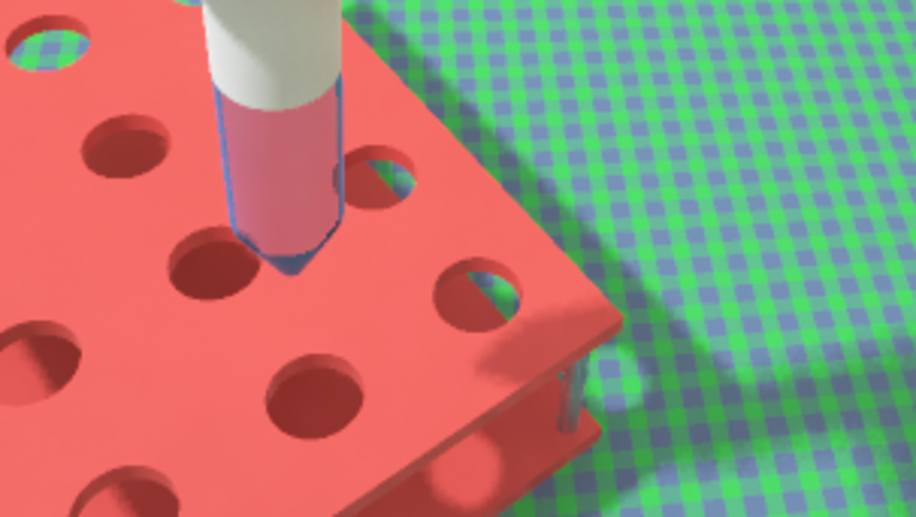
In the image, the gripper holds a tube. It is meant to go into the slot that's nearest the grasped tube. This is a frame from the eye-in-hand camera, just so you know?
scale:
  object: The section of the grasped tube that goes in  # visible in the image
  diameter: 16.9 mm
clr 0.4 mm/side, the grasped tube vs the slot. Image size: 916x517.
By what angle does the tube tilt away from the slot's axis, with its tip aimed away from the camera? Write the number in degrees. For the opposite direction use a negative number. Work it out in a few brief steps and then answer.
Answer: If it were straight, the tube would be seen about 36° from end-on
It's seen about 34° from end-on
Its top leans 36 - 34 = 2° toward the camera, so its tip points away from the camera
Answer: 2
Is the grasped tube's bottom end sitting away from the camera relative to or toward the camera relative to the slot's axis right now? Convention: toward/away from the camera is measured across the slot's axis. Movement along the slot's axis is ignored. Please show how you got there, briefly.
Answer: Tip at (291, 265), slot at (315, 395)
Gap along the axis ≈ 44.9 mm
Pushed straight in, it lands at (305, 410)
Its miss has a component of 13.3 px toward the camera
Scale that way ≈ 4.89 px/mm
Offset = 13.3 / 4.89 = 2.7 mm
Answer: toward
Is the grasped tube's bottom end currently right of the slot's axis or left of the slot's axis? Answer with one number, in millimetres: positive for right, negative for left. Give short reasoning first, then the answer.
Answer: Tip at (291, 265), slot at (315, 395)
Gap along the axis ≈ 44.9 mm
Pushed straight in, it lands at (305, 410)
Its miss has a component of 10.6 px left
Scale that way ≈ 5.73 px/mm
Offset = 10.6 / 5.73 = 1.8 mm
Answer: -1.8
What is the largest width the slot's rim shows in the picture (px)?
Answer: 101 px
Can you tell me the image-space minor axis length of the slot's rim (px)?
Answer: 84 px
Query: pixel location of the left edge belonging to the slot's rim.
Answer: (265, 403)
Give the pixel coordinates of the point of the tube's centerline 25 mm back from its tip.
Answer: (284, 169)
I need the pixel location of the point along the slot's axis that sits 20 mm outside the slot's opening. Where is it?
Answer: (309, 335)
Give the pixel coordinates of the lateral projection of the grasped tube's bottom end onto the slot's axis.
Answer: (302, 249)
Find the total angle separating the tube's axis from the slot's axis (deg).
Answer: 2 degrees
